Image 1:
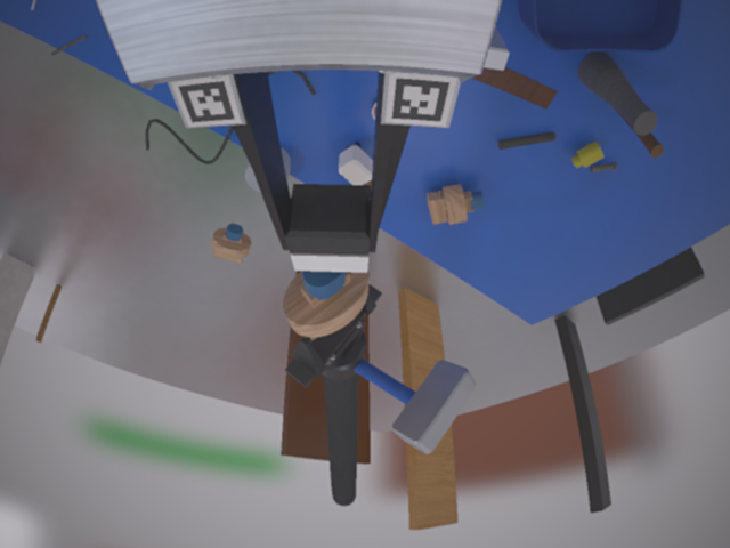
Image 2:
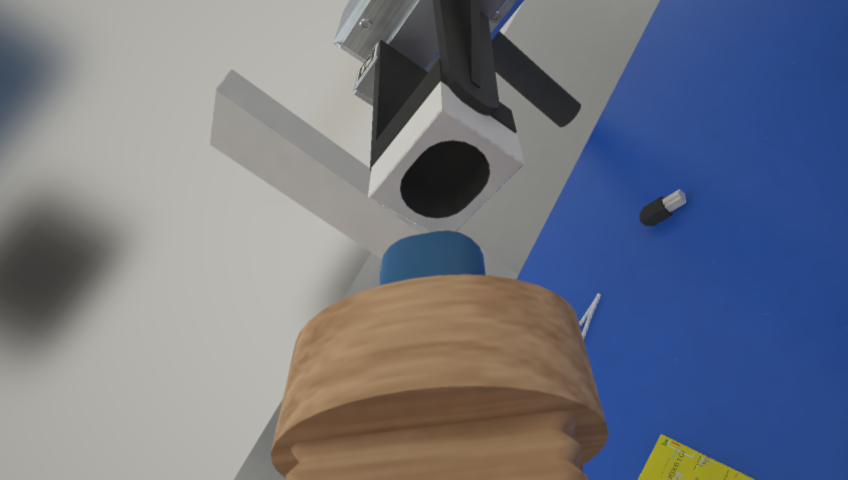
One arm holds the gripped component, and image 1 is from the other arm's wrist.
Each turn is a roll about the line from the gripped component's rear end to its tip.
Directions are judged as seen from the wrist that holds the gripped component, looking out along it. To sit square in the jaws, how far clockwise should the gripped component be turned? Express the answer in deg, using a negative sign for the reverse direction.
+13

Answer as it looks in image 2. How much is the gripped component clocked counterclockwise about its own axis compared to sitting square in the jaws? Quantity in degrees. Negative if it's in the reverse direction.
+13
